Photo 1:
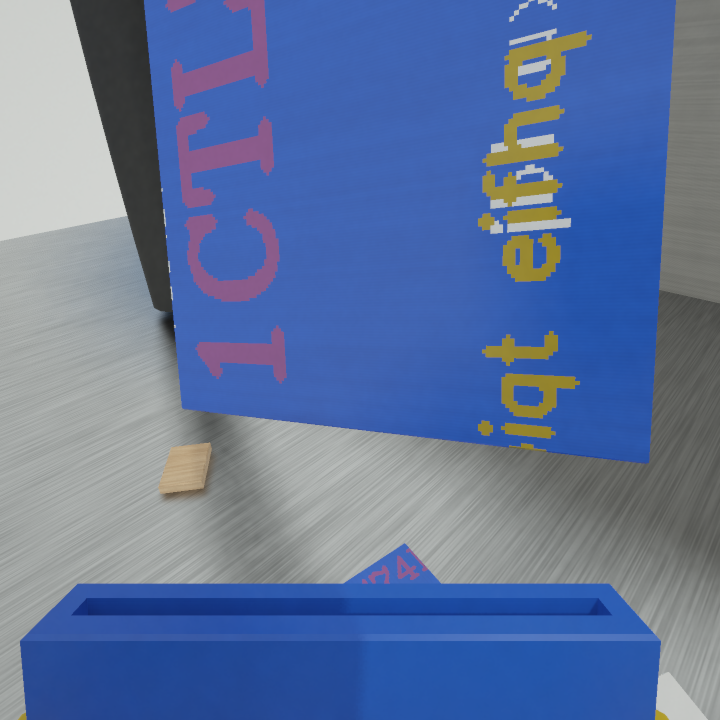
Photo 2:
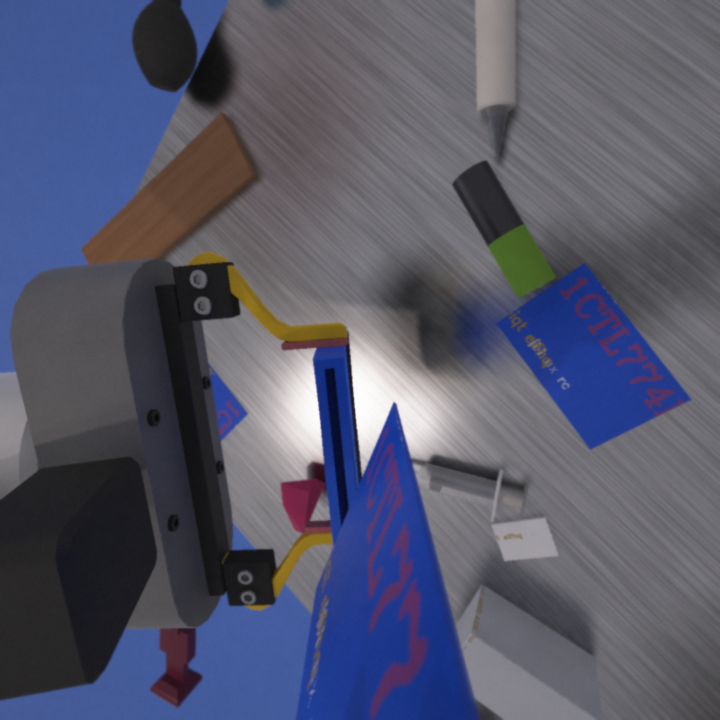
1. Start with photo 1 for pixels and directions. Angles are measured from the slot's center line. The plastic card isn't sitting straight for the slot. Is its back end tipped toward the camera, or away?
Toward

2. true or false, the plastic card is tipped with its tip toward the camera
false

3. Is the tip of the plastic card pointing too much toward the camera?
No

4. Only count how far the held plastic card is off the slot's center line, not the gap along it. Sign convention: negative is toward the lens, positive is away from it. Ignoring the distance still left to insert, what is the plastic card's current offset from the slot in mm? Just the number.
4.1

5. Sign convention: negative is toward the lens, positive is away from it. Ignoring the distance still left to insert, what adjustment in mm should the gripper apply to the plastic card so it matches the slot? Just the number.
-4.1

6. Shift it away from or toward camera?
Toward

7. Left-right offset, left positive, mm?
-2.1 mm

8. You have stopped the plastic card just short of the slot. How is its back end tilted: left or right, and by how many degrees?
Left, 2°

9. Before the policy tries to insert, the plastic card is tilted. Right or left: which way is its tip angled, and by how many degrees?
Right, 2 degrees
